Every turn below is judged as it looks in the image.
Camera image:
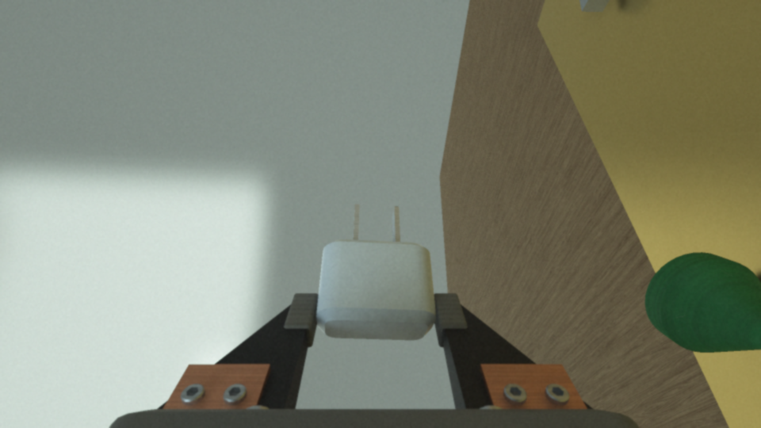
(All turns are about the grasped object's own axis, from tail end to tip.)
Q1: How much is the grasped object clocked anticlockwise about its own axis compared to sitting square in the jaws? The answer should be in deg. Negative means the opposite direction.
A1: -5
